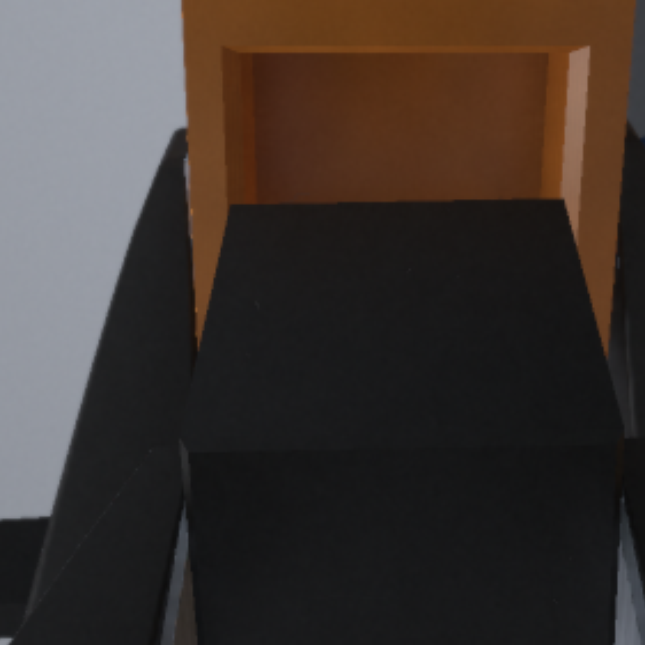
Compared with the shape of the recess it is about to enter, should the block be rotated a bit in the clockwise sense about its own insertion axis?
Yes
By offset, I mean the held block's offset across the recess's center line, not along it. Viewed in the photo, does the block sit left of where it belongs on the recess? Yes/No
Yes
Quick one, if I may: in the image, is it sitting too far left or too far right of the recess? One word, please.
left
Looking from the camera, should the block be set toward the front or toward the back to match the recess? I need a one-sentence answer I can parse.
It should be set toward the front.
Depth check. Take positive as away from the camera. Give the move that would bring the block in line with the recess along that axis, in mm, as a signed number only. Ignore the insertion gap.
-1
